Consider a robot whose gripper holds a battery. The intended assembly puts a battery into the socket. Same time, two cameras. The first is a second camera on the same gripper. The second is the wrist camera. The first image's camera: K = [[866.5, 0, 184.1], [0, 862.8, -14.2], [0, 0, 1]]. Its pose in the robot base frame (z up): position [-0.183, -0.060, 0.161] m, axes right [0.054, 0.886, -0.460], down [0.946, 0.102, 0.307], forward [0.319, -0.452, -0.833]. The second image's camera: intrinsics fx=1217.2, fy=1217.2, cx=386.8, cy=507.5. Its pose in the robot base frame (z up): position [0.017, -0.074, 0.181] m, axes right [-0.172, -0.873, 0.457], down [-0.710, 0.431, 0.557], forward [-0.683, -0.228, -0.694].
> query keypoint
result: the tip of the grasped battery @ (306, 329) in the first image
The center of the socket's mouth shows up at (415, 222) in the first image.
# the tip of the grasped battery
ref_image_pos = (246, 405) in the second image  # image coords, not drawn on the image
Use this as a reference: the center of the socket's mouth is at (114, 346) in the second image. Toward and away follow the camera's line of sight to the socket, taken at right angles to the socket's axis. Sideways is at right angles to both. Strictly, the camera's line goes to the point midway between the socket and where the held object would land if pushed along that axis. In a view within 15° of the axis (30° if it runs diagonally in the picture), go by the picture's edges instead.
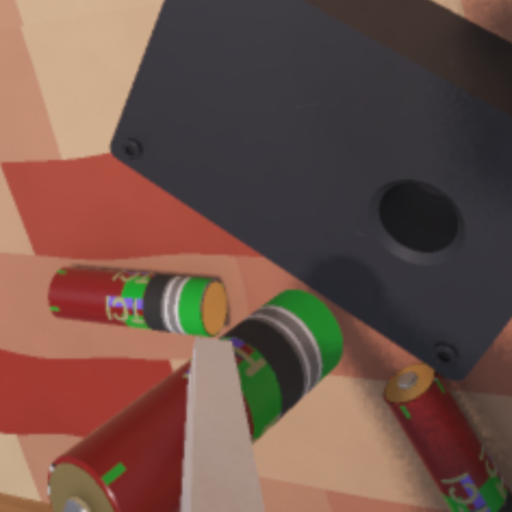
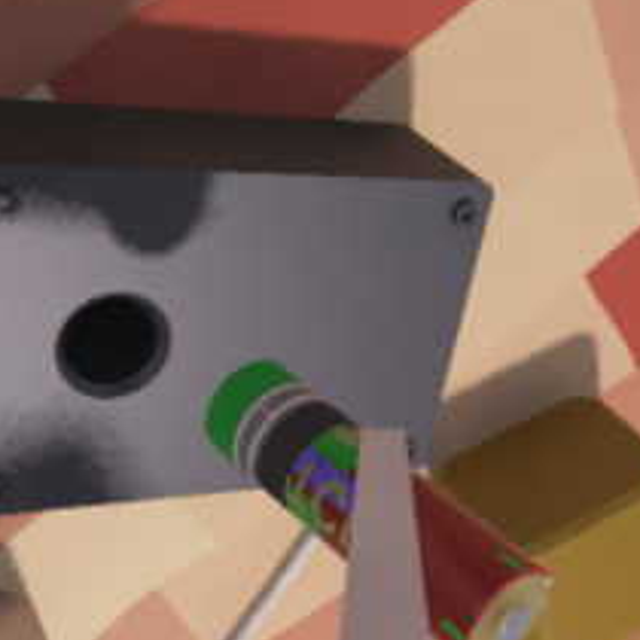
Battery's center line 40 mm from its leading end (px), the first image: (140, 468)
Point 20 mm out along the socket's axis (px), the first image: (387, 285)
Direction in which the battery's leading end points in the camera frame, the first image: [0.65, -0.16, 0.75]
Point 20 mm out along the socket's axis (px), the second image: (156, 412)
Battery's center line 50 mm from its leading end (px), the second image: (508, 620)
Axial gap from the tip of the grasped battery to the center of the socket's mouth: 31.9 mm
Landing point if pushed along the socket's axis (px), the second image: (168, 302)
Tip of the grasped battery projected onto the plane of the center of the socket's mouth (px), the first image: (362, 226)
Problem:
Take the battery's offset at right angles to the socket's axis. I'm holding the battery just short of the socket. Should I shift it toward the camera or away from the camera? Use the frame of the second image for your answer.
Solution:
I should shift it away from the camera.
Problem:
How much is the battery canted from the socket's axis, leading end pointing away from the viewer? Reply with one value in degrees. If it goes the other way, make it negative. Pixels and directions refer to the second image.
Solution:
-9.9
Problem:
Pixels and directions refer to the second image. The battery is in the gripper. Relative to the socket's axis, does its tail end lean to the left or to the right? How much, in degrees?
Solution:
Right, 10.8°
